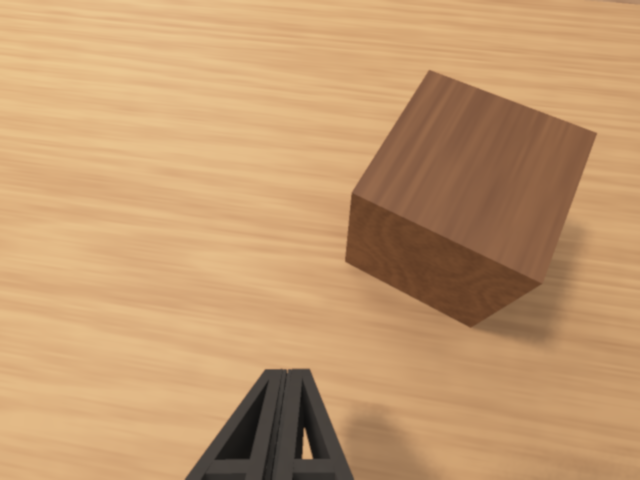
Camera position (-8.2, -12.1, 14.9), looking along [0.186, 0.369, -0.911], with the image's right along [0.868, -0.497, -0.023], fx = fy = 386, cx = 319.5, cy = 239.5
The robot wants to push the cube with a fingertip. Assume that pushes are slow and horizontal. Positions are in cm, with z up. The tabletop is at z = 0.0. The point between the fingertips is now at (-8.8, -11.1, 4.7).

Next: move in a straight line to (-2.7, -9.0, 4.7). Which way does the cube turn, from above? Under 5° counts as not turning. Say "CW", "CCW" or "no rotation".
no rotation
